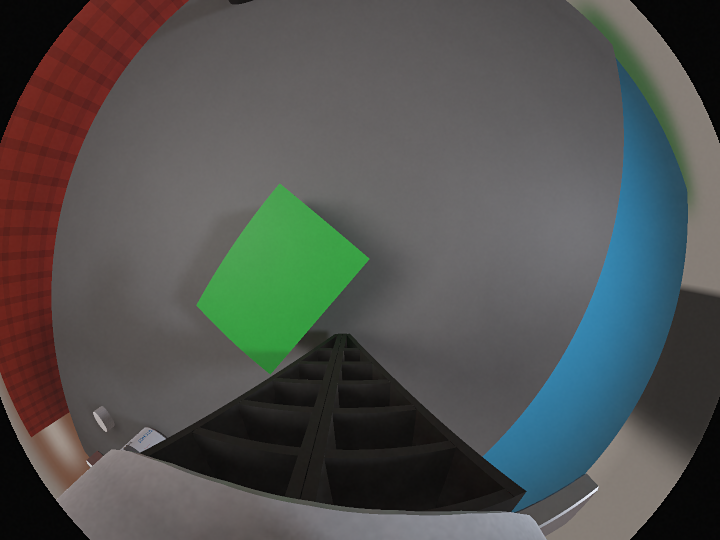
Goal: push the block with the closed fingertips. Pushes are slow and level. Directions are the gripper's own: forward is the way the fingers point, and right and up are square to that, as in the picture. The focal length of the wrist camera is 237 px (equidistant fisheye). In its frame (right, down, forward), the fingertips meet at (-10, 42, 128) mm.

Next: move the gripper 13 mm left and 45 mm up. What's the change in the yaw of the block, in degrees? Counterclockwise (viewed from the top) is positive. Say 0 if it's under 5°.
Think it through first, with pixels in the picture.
The push goes from (342, 344) to (316, 265).
In the picture, it goes mostly up.
The center of mass is at (283, 279). Projected to the push's height, it's at (289, 277).
The push's line passes right of the center of mass.
Pushing up, right of the center of mass, turns it counterclockwise.
Answer: 28

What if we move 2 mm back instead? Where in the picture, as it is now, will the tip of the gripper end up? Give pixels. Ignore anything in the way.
(342, 346)
